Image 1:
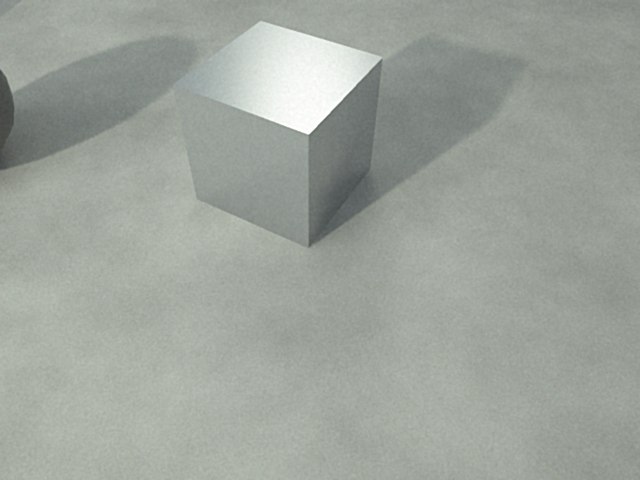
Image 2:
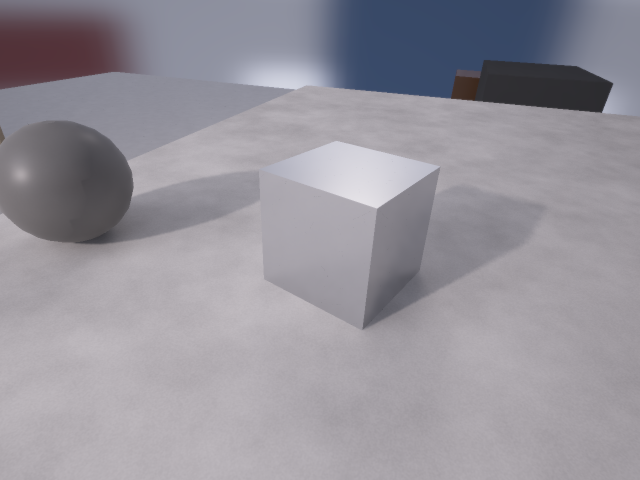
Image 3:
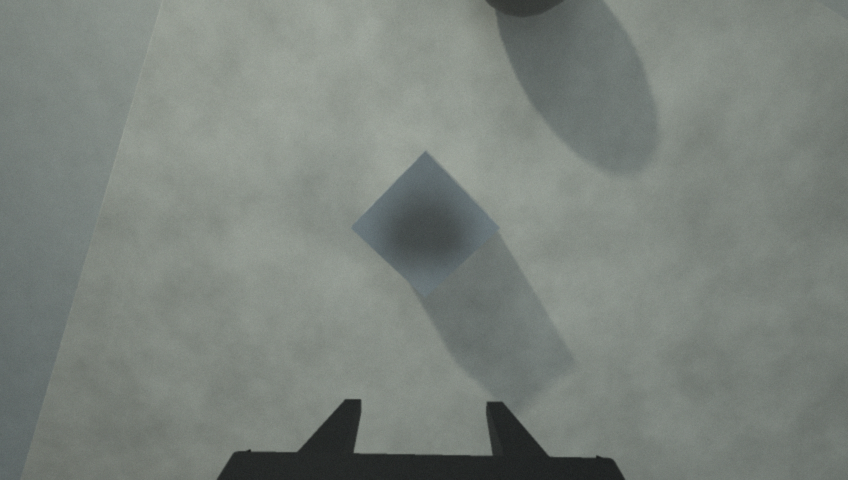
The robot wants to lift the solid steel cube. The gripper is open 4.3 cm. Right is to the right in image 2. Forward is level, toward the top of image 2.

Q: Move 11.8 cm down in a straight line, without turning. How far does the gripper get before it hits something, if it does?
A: All the way
